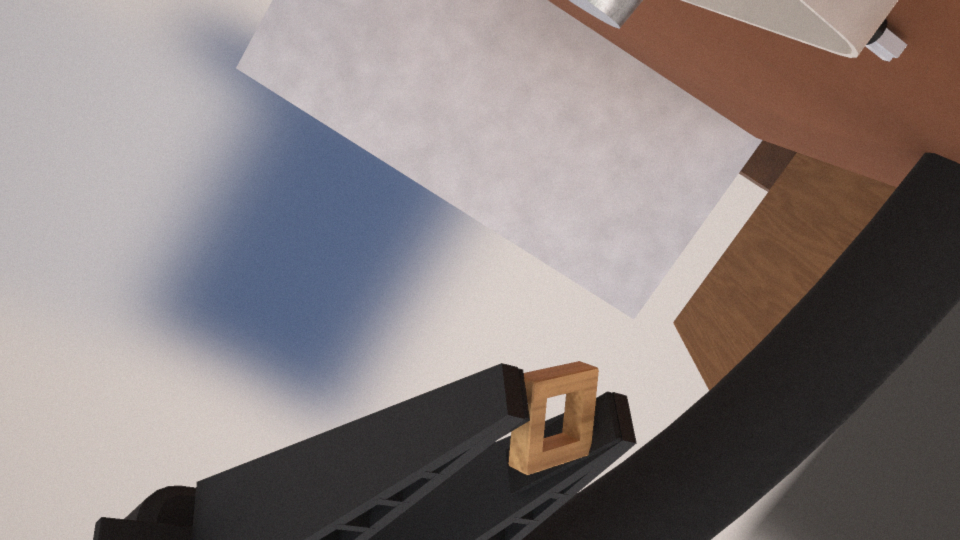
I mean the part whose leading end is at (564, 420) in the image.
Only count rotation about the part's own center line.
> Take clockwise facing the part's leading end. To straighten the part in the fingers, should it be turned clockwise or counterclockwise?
clockwise
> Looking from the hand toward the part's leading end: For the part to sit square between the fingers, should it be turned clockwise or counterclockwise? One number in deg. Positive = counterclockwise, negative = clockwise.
18
